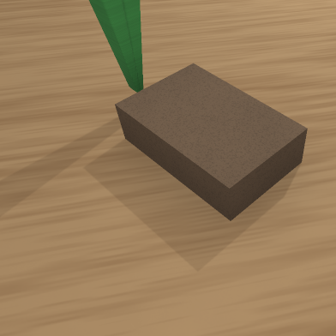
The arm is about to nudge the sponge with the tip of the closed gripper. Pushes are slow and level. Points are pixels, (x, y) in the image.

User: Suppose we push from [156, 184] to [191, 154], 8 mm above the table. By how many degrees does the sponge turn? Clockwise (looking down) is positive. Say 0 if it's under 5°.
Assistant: 0
